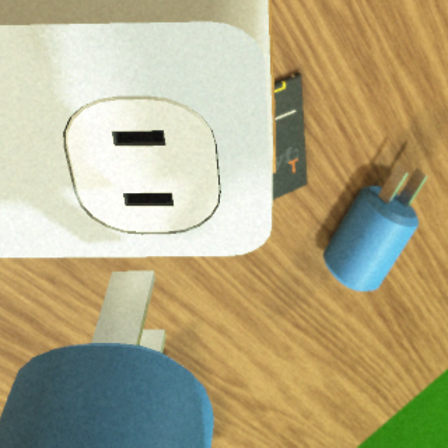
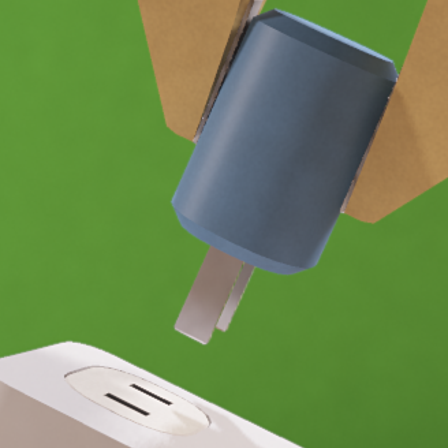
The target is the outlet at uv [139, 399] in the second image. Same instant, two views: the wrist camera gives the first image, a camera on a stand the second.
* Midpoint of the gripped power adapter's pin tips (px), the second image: (200,330)
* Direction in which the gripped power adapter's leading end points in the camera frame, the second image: [-0.41, 0.90, 0.14]
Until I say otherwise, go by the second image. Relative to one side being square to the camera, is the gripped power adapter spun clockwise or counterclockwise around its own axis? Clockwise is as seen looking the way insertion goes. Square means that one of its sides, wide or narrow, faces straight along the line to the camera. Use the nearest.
Clockwise
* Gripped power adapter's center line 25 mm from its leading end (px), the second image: (258,201)
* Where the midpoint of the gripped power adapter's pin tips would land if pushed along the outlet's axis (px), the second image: (175,389)
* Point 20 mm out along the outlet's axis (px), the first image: (123,272)
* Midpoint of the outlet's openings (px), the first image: (143,169)
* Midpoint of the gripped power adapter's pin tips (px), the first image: (140,302)
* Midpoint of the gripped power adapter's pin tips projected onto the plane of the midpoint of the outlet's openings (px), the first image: (150,247)
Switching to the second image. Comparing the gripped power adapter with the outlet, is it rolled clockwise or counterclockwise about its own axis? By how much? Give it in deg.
2.0° counterclockwise
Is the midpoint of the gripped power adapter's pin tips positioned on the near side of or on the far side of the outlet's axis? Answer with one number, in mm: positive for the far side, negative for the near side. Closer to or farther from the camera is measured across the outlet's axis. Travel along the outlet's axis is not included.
17
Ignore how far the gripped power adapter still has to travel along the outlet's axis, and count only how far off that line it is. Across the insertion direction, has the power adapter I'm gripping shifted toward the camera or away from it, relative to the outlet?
It has shifted away from the camera.
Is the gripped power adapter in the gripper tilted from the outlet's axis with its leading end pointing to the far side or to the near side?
Far side
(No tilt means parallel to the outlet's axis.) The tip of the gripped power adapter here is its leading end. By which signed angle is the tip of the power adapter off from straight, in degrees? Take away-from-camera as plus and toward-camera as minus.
+5.1°
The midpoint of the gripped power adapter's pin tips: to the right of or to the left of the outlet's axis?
Right
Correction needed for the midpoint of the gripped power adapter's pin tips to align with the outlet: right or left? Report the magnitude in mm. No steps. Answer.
5 mm left
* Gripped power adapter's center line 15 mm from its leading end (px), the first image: (120,384)
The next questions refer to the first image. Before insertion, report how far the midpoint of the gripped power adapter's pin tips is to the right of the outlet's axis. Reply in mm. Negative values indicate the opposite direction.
3
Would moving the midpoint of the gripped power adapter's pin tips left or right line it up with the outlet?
Left
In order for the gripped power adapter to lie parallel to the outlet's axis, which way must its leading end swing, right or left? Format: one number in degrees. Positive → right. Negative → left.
-3.3
